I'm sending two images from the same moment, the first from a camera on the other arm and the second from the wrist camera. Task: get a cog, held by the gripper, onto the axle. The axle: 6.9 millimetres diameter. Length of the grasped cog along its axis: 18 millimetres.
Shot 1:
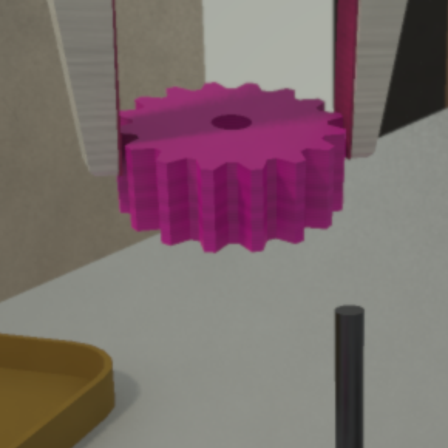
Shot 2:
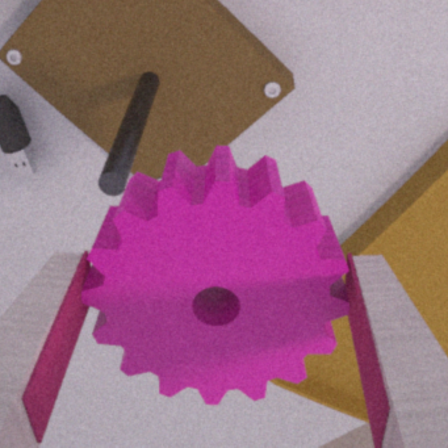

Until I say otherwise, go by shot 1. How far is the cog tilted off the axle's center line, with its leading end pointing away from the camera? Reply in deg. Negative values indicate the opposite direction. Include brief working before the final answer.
If it were straight, the cog would be seen about 76° from end-on
It's seen about 63° from end-on
Its back end leans 76 - 63 = 13° closer to the camera, so its leading end points farther from the camera
Final answer: 13
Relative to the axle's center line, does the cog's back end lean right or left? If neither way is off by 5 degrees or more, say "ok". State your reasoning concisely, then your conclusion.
Leading end at (233, 199)
10 mm back along its center line: (232, 156)
If it were straight, that would be at (231, 153)
The difference has a component of 1.1 px right
At about 4.92 px/mm, that's 1.1 / 4.92 = 0.2 mm
Its back end leans asin(0.2 / 10) = 1° that way, so its leading end points left
Final answer: ok
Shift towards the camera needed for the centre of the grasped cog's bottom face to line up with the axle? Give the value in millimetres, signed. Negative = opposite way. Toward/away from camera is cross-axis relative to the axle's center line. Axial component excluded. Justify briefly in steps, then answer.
Shot 1: leading end at (233, 199), axle at (349, 310)
Shot 2: leading end at (217, 257), axle at (111, 184)
Let g be the gap along the axis, d the offset away from shot 1's camera, and s the offset to the right in shot 1
s ≈ -25.1 mm
In shot 1 it looks 23.3 mm out along the axis: 0.94 g + 0.35 d + 0.02 s = 23.3
In shot 2 it looks 6.6 mm out along the axis: 0.59 g + 0.8 d + 0.07 s = 6.6
Solving: g = 29.5 mm, d = -11.3 mm
Final answer: -11.3
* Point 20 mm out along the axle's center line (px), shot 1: (349, 227)
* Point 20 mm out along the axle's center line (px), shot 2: (93, 235)
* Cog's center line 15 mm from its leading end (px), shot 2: (216, 298)
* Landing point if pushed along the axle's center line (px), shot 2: (223, 175)
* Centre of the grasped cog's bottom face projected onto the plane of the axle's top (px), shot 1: (237, 330)
